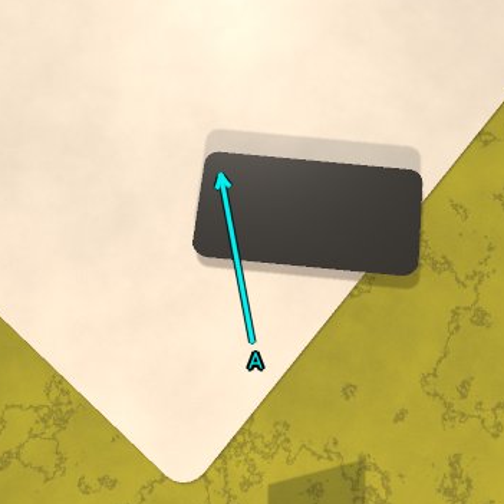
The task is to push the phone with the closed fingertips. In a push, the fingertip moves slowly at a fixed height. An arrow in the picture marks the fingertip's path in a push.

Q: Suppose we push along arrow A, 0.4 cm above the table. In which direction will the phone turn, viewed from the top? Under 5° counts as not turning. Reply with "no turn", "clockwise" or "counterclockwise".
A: clockwise
